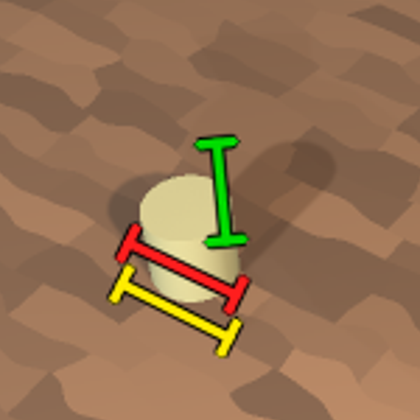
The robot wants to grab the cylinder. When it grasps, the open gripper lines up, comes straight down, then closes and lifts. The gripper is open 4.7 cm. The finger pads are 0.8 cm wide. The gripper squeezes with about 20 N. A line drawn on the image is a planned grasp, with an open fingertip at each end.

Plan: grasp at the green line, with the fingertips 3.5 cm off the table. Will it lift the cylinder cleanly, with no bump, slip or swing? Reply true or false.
false
